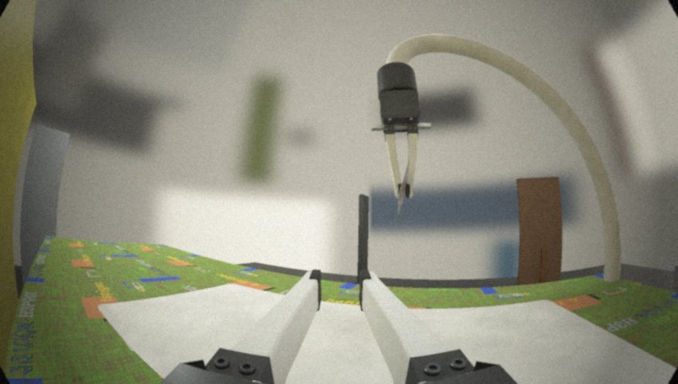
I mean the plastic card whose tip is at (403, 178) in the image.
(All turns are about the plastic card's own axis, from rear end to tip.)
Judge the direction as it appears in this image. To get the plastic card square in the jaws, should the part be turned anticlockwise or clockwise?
anticlockwise
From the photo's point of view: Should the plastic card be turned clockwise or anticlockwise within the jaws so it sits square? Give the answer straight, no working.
anticlockwise
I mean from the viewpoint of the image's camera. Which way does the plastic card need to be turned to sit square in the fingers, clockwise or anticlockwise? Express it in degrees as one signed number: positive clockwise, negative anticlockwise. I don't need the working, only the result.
-18
